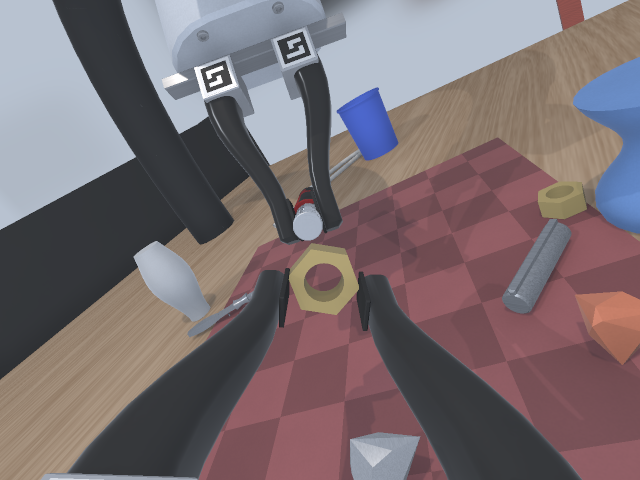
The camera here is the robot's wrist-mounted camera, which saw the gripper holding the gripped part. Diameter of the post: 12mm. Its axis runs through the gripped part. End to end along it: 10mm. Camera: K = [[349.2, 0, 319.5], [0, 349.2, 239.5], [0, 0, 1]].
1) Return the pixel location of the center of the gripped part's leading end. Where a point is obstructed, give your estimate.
(323, 273)
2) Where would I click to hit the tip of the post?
(307, 226)
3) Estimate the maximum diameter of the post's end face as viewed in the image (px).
29
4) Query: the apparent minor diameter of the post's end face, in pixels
29
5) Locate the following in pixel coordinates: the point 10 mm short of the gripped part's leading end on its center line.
(323, 282)
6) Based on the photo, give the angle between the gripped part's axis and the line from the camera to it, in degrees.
16
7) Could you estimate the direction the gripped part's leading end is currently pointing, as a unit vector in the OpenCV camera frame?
[-0.01, -0.18, 0.98]
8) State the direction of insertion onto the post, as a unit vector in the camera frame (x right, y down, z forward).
[-0.02, -0.21, 0.98]
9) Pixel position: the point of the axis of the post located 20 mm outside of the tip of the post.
(306, 236)
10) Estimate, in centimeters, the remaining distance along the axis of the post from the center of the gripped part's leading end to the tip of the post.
Unclear from nearly end-on: probably 2.10 to 3.50 cm. A look from the side would settle it.
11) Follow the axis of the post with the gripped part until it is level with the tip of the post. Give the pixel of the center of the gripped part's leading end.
(321, 255)
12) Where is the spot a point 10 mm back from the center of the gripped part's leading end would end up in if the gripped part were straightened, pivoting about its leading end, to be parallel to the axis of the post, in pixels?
(324, 283)
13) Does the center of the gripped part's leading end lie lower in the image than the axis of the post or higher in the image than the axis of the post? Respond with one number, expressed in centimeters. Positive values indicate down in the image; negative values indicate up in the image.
1.17
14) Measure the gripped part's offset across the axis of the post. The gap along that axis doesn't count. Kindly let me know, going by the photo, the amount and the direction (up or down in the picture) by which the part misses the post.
Down, 11.7 mm
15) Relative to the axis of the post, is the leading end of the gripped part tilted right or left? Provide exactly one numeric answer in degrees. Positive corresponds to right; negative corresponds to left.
1
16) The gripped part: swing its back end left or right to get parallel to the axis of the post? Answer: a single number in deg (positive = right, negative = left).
1
